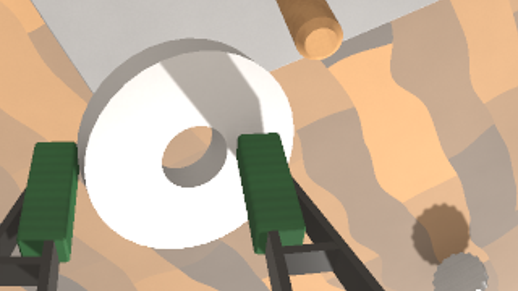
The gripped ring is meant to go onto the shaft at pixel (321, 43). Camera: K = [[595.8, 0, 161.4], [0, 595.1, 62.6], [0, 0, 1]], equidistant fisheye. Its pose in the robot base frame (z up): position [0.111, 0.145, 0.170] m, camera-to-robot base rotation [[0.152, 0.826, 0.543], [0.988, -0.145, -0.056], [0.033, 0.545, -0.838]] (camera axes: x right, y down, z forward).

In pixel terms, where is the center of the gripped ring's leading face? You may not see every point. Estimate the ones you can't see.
(181, 139)
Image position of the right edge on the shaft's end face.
(337, 38)
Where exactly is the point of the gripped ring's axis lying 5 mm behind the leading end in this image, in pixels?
(188, 148)
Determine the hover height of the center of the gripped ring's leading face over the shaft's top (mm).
16.3
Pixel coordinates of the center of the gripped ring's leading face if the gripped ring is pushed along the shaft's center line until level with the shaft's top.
(177, 97)
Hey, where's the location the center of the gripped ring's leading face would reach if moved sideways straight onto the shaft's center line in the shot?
(339, 80)
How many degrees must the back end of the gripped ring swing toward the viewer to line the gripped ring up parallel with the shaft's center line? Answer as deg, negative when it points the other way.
-8
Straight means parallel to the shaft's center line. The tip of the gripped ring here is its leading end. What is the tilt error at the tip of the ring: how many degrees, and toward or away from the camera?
8° away from the camera
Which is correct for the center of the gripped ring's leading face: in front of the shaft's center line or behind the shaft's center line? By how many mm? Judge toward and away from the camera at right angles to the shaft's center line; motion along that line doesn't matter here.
4.2 mm behind
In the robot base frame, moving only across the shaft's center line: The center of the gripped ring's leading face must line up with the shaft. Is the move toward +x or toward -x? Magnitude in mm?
10.0 mm -x
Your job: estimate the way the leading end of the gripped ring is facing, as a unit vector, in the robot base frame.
[0.17, -0.30, -0.94]
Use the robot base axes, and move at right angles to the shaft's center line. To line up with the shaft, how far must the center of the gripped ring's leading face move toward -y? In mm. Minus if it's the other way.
-37.3
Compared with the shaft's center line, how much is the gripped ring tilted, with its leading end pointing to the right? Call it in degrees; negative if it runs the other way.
-19
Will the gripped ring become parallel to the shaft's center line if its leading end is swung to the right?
Yes
